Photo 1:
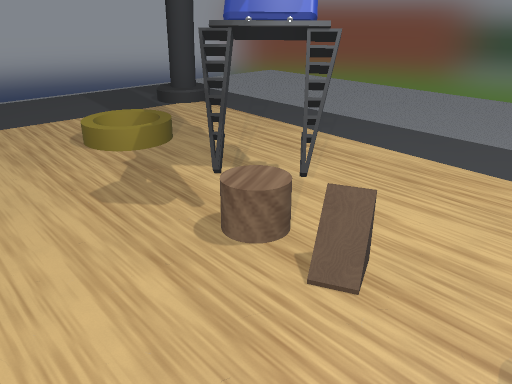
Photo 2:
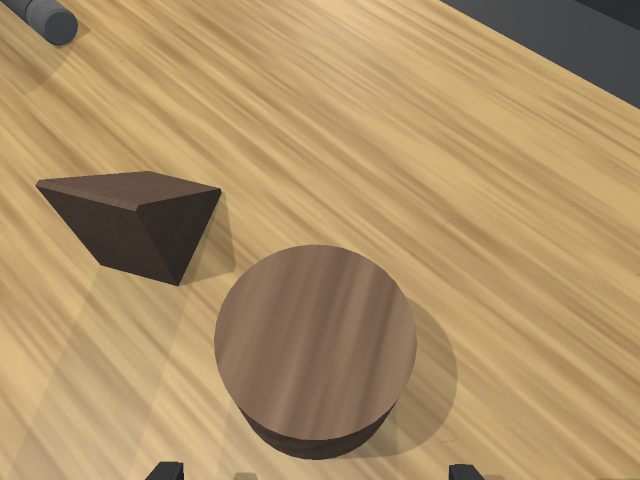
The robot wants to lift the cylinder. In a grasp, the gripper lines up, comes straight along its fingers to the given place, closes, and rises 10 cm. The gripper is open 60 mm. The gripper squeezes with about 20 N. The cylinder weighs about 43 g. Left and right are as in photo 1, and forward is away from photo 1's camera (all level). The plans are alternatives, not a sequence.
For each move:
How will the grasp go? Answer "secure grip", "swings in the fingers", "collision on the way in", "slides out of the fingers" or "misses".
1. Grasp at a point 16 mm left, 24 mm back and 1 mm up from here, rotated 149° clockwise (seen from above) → collision on the way in
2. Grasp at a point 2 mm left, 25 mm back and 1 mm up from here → secure grip
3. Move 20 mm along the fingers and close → slides out of the fingers
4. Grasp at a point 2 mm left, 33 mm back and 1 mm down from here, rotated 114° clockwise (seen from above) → secure grip
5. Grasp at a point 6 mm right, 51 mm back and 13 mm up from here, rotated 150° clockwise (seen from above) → misses
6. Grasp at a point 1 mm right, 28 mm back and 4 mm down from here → secure grip
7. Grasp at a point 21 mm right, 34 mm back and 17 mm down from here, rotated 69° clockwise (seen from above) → collision on the way in
